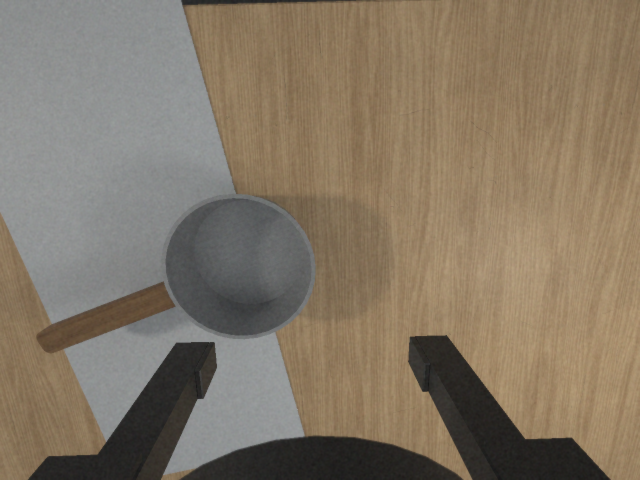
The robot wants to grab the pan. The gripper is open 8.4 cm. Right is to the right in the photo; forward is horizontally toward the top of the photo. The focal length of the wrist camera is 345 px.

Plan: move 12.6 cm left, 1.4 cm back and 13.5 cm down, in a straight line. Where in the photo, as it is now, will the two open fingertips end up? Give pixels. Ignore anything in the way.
(103, 278) and (208, 275)

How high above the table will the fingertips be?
5.8 cm

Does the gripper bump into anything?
No
